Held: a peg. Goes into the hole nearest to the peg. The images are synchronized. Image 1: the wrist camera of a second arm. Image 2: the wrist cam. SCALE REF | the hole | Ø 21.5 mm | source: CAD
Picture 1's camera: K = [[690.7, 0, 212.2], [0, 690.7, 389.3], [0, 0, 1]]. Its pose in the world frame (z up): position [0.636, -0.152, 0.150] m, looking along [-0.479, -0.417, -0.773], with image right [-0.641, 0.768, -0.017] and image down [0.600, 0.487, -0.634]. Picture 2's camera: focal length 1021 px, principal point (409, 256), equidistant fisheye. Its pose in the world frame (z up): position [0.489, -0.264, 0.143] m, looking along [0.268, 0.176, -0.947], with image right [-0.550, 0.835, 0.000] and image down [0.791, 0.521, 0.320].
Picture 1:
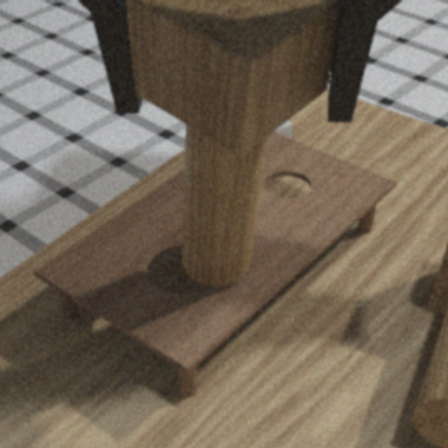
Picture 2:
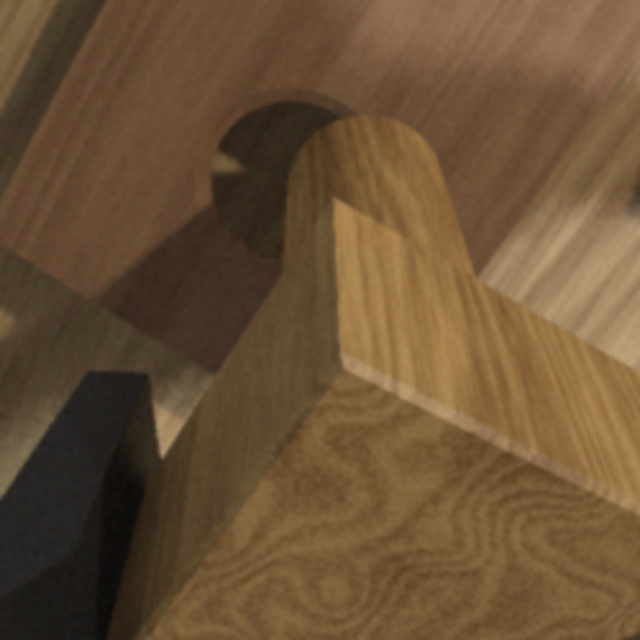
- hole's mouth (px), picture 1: (183, 266)
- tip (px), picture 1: (216, 260)
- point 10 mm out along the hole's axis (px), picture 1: (181, 238)
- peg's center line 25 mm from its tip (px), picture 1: (221, 192)
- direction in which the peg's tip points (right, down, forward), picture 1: [-0.05, 0.53, 0.85]
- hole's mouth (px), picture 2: (291, 186)
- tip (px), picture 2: (365, 189)
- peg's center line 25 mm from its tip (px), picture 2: (376, 281)
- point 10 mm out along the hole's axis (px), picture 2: (281, 207)
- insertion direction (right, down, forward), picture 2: [0.00, -0.32, 0.95]
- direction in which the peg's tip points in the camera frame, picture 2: [-0.08, -0.43, 0.90]
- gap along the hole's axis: 2.7 mm
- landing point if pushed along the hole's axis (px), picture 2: (366, 183)
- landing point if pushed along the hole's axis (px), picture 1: (216, 267)
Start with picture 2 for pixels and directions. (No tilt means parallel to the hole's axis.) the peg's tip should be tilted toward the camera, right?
no
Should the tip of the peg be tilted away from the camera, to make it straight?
Yes
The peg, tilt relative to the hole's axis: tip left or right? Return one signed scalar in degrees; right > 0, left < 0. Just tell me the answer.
-7
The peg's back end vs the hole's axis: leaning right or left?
right
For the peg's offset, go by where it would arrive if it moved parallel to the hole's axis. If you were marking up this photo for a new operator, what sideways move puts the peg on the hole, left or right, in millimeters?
Left, 9.1 mm
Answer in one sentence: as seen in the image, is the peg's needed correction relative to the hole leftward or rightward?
Its needed correction is leftward.
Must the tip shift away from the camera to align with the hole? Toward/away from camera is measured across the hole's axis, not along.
yes
